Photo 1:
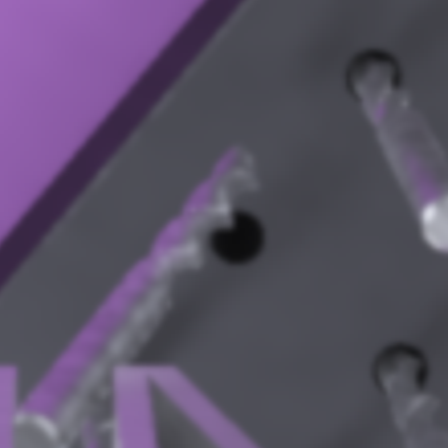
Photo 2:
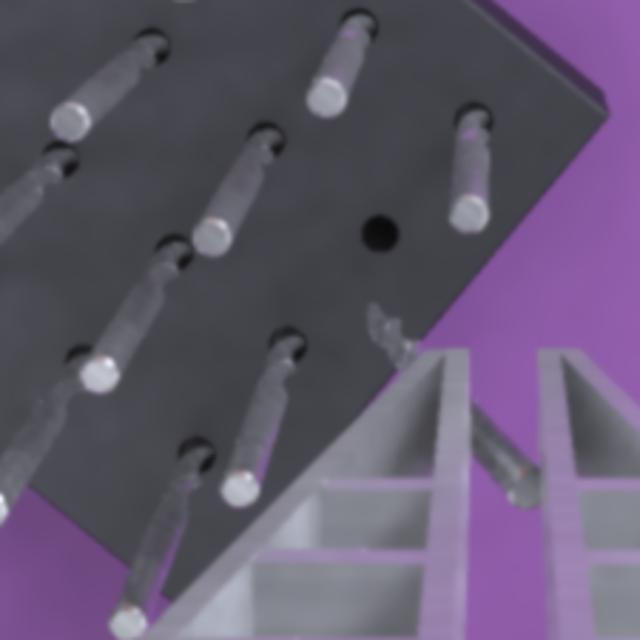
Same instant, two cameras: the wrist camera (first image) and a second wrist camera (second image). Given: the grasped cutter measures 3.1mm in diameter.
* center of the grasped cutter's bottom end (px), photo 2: (375, 317)
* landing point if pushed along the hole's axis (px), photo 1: (238, 144)
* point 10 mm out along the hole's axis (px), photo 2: (373, 262)
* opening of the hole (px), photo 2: (380, 234)
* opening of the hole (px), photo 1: (237, 237)
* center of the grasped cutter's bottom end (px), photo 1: (244, 166)
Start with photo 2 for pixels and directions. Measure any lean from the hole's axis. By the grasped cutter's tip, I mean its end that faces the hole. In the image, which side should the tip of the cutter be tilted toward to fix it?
Right
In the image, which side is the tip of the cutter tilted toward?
Left
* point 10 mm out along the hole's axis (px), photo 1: (247, 280)
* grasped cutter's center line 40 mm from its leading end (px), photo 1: (77, 384)
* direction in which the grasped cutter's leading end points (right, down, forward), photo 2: [-0.25, -0.02, 0.97]
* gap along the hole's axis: 6.0 mm
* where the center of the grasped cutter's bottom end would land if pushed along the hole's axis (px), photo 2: (379, 299)
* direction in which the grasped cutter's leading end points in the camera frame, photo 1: [0.33, -0.11, 0.94]
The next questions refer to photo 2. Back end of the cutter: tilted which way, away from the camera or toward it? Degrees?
Toward the camera, 6°
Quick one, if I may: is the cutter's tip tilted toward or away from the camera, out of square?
Away
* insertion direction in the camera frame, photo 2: [0.04, -0.06, 1.00]
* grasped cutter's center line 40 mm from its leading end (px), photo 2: (495, 452)
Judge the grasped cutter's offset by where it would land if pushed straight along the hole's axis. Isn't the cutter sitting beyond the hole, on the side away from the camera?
Yes
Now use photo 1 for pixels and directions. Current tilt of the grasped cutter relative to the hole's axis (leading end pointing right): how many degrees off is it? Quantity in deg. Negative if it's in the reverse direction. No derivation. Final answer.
+17
